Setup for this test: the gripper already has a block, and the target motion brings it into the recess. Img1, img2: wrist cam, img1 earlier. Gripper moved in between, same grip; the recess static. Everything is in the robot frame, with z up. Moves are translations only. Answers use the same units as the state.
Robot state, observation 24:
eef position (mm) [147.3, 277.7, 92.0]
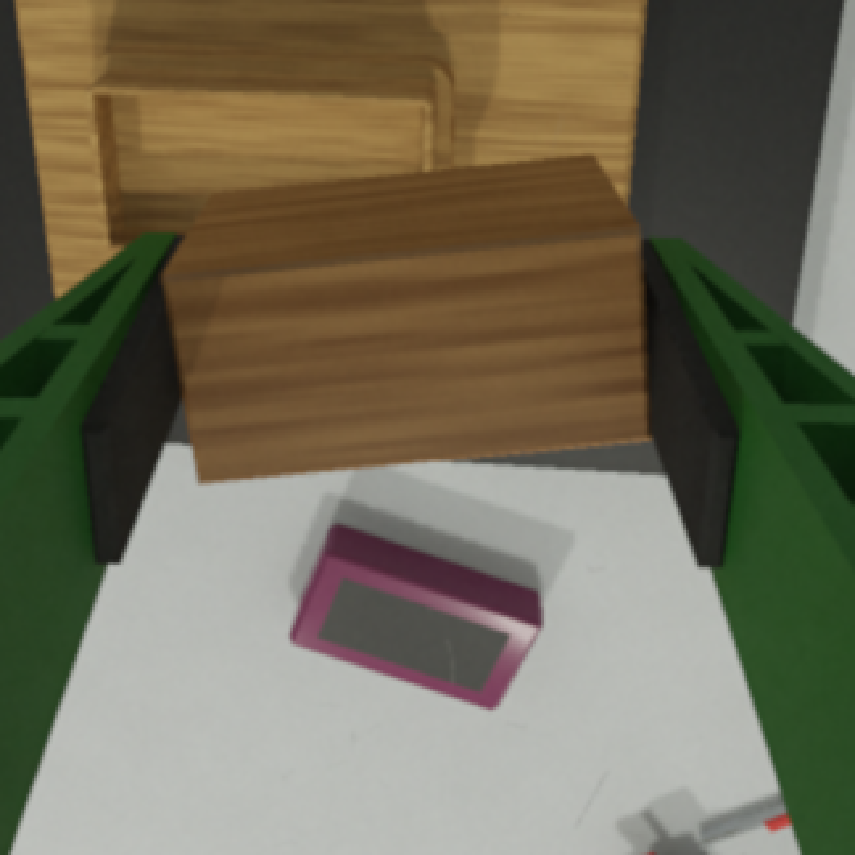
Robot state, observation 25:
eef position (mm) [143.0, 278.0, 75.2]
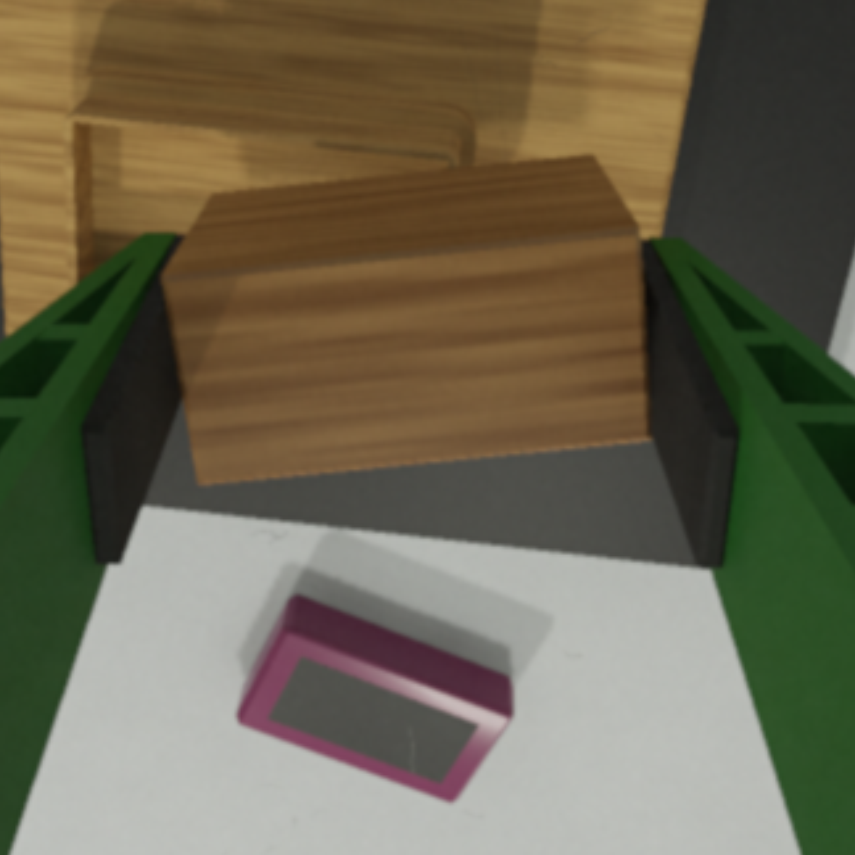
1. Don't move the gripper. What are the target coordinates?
[143.0, 278.0, 75.2]
